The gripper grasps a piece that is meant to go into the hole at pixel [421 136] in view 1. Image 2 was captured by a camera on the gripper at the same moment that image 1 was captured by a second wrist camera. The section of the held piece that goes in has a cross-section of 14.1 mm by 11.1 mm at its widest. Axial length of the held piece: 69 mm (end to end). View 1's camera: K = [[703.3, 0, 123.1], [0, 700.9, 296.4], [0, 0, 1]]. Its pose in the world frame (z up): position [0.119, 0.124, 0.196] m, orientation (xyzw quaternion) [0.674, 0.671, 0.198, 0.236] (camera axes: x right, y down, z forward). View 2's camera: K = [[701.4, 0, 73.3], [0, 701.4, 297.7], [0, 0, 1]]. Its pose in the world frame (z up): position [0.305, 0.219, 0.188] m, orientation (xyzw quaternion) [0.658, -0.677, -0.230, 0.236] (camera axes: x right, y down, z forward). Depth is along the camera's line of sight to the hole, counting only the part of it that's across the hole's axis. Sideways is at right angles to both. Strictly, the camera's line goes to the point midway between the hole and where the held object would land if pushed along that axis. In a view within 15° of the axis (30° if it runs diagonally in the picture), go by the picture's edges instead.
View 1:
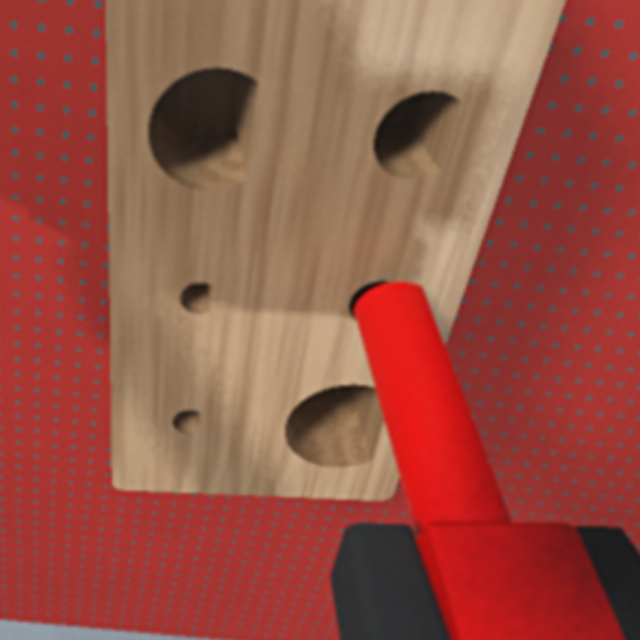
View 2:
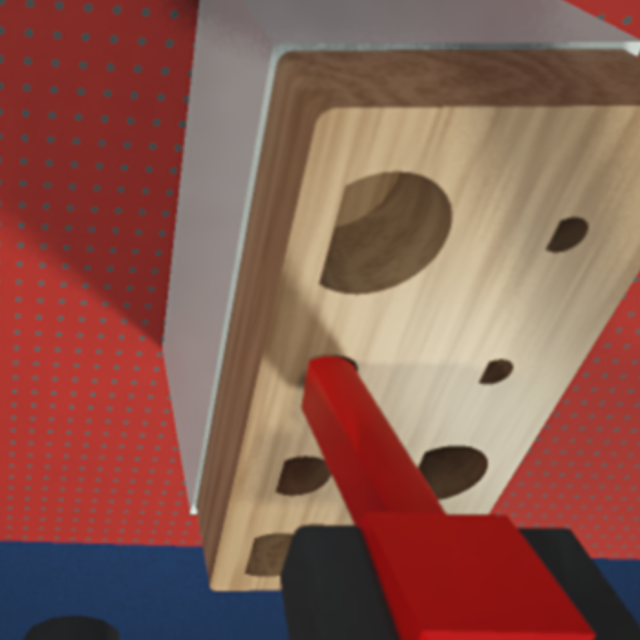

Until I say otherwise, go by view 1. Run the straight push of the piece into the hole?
Not yet. Tilt the piece's rear end 5° right and 11° to the near side, pivoting on its leading end. Move the piece 18 mm right and 28 mm to the near side. Then slide it straight in.
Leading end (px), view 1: (391, 304)
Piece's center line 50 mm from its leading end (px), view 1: (477, 565)
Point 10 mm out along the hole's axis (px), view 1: (440, 162)
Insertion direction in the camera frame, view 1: [0.05, -0.58, 0.81]
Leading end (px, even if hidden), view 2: (323, 383)
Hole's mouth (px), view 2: (299, 476)
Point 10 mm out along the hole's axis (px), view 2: (310, 512)
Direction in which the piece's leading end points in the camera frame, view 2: [0.02, -0.44, 0.90]
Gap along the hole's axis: 2 mm
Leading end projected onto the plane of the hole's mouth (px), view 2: (320, 377)
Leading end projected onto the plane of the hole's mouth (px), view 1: (389, 299)
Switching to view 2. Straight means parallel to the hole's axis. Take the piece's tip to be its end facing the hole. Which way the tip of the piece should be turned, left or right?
It should be turned to the right.
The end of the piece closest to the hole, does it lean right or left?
It leans left.
